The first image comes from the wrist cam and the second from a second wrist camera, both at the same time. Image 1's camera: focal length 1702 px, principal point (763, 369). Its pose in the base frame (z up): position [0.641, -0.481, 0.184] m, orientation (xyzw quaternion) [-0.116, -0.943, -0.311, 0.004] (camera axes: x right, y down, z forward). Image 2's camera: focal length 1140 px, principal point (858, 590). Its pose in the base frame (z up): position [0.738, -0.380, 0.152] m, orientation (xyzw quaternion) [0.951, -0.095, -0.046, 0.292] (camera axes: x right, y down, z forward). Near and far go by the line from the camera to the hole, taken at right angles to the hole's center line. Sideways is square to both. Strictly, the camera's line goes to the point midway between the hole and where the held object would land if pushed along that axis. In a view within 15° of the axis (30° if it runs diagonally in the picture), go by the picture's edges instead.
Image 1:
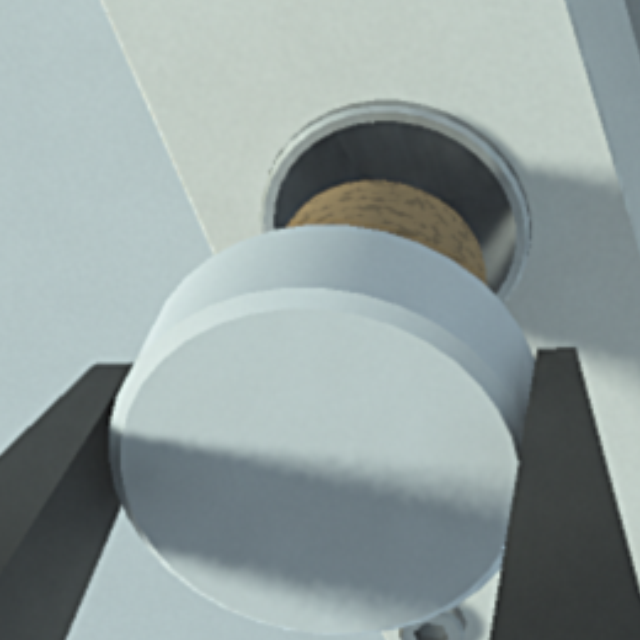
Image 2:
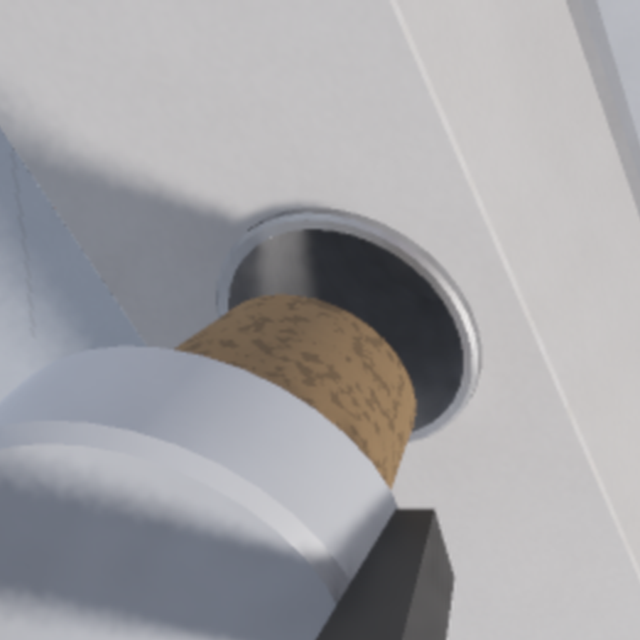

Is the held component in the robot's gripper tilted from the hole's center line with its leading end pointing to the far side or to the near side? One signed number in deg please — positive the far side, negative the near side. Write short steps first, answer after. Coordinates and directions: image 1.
If it were straight, the held component would be seen about 29° from end-on
It's seen about 29° from end-on
Its back end leans 29 - 29 = 0°
=> 0
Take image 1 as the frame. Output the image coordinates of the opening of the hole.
(395, 232)
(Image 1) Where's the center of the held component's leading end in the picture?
(382, 274)
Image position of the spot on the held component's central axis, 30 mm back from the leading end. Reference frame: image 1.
(323, 476)
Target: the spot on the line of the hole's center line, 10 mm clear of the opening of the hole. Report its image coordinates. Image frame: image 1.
(380, 285)
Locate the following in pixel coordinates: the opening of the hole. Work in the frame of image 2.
(348, 339)
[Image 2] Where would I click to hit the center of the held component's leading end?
(314, 387)
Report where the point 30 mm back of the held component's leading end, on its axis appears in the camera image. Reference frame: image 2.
(145, 611)
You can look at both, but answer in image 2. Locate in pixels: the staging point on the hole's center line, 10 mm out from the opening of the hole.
(306, 394)
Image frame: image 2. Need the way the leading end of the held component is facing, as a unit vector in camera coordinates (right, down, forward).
[0.01, -0.64, 0.77]
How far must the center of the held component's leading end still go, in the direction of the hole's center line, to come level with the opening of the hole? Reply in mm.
8.4 mm
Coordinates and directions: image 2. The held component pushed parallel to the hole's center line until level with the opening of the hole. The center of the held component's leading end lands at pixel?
(348, 341)
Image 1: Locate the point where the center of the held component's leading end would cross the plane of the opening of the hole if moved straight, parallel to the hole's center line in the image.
(395, 230)
